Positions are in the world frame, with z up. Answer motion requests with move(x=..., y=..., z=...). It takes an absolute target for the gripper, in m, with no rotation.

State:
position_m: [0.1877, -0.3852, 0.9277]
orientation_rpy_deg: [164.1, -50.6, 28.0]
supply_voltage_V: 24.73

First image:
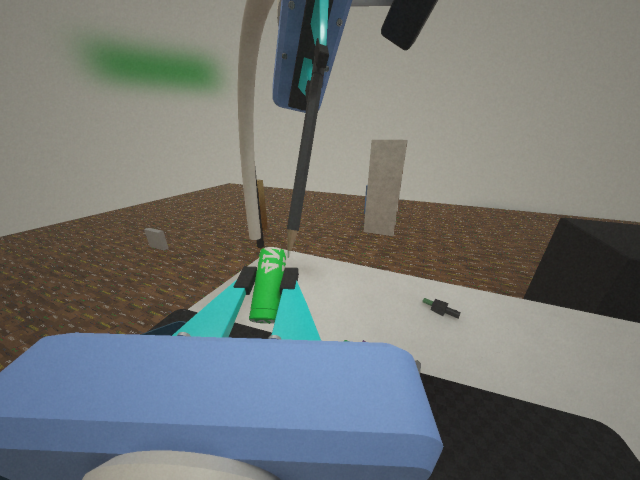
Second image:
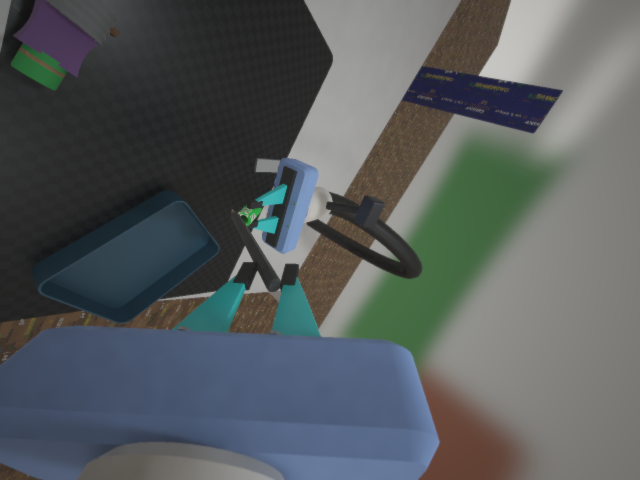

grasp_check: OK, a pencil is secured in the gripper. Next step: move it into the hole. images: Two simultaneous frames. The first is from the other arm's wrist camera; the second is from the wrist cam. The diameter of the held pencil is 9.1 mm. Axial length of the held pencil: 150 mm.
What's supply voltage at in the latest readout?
24.73 V
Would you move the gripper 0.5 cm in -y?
move(x=0.1877, y=-0.3902, z=0.9277)
